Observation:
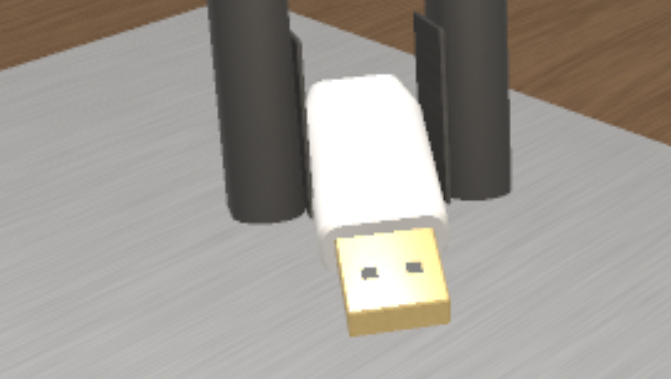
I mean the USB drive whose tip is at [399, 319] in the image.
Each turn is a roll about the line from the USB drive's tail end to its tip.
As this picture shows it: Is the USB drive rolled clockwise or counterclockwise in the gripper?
counterclockwise
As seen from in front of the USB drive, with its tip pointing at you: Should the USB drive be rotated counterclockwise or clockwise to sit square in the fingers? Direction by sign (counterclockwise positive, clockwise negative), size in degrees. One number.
-5.0
